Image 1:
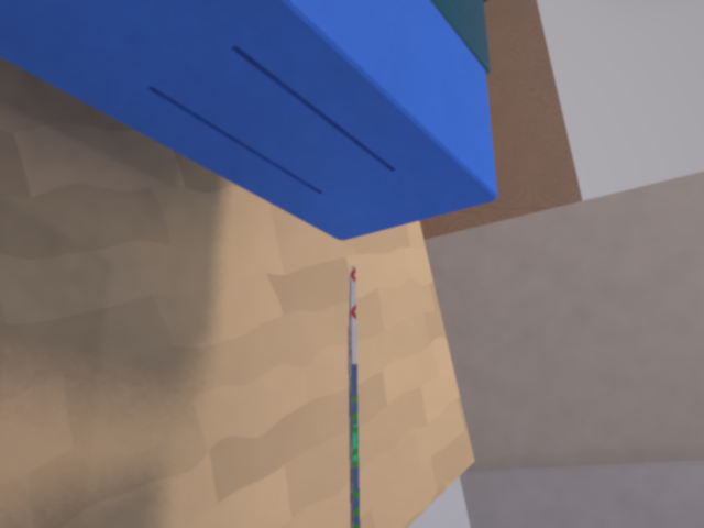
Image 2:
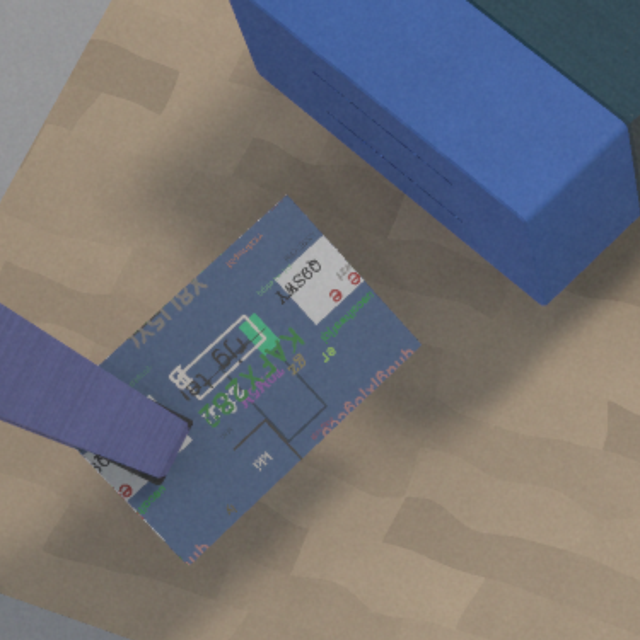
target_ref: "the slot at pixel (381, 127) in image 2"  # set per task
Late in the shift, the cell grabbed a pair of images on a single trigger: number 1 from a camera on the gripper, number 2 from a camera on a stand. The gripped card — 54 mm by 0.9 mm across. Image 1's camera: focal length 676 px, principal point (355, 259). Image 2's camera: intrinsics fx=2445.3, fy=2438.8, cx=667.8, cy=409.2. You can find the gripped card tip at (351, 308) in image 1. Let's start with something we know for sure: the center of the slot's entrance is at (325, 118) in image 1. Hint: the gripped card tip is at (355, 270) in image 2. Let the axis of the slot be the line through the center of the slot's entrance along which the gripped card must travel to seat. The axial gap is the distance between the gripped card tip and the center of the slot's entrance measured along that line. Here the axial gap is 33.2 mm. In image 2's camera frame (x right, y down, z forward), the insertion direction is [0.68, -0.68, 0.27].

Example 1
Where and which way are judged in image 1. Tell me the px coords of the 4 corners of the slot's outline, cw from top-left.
(234, 51), (239, 48), (393, 168), (389, 169)

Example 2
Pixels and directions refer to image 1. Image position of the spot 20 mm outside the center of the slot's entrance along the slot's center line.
(325, 208)

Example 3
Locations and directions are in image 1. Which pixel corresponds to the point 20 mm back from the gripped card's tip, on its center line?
(352, 401)

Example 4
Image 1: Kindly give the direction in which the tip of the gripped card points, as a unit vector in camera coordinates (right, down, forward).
[-0.02, -0.94, 0.35]

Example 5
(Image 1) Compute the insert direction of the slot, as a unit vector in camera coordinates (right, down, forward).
[-0.01, -0.94, 0.35]

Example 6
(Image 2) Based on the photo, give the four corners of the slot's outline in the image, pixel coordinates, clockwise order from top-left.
(314, 72), (448, 180), (449, 183), (315, 75)

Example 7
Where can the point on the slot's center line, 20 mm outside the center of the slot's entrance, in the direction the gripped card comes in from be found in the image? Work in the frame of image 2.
(328, 175)

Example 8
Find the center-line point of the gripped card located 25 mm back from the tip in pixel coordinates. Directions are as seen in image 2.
(287, 333)

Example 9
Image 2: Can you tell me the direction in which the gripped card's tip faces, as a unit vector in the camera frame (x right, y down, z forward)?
[0.68, -0.68, 0.27]

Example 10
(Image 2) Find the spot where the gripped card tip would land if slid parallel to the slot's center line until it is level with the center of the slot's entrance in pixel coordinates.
(442, 189)

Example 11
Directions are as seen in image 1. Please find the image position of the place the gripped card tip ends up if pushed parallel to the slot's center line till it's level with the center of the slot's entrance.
(349, 171)

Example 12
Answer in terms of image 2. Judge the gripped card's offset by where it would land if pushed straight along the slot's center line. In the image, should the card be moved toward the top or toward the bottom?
Top

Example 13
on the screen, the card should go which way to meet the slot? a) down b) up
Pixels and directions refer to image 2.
b

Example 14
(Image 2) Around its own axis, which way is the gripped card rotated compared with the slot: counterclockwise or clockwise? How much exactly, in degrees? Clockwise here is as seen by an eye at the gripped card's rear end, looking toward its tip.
34.3° clockwise

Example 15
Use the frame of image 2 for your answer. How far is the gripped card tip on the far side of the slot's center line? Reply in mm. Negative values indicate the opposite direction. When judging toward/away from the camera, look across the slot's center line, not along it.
-3

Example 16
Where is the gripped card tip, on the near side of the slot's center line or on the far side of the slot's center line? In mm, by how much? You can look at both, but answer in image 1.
23 mm to the far side

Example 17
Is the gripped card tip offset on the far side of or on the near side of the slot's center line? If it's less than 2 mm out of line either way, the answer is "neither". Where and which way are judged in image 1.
Far side

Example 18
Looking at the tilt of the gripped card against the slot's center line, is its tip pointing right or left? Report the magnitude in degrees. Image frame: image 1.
0.1° left
